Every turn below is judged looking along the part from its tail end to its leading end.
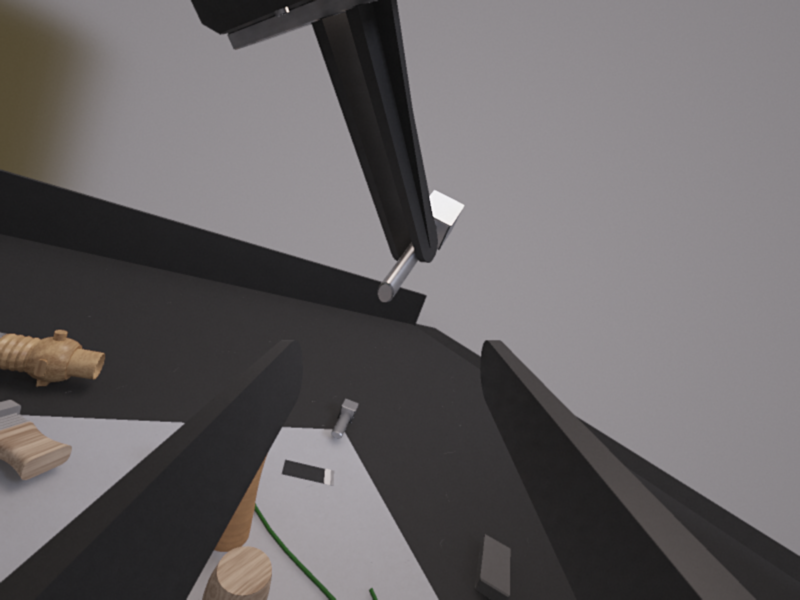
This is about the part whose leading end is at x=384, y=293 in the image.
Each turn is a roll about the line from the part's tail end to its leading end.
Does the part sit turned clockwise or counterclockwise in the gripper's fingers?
Counterclockwise
